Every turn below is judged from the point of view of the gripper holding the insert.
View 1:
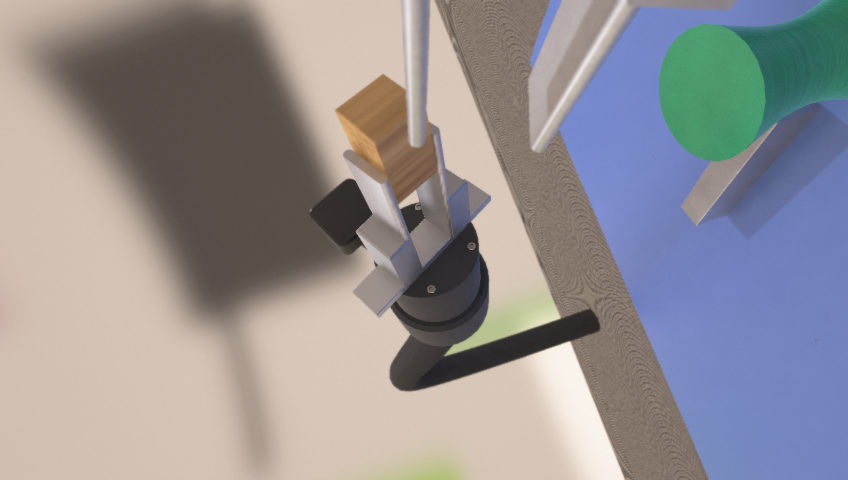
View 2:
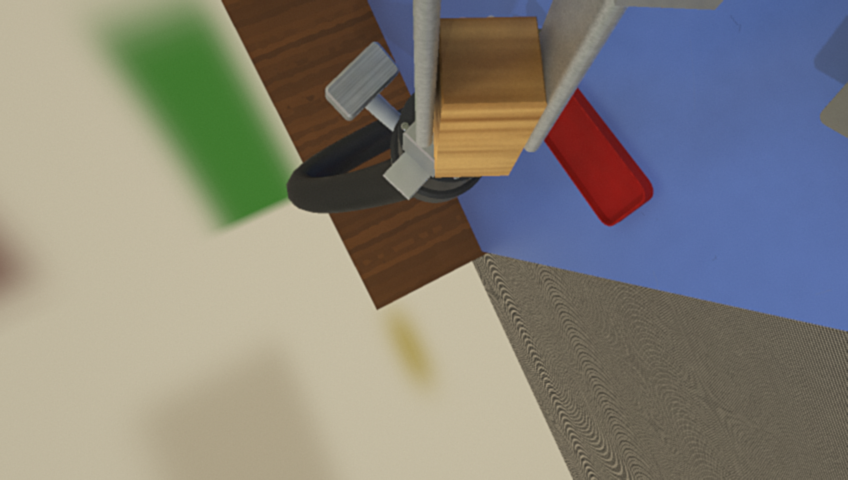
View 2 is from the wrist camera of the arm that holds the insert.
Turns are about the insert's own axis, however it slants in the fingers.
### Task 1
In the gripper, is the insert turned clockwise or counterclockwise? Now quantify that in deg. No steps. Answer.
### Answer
Counterclockwise, 4°

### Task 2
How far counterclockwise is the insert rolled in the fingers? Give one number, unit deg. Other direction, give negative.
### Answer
4

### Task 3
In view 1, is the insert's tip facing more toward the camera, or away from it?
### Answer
Toward

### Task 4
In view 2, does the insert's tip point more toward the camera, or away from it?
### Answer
Away
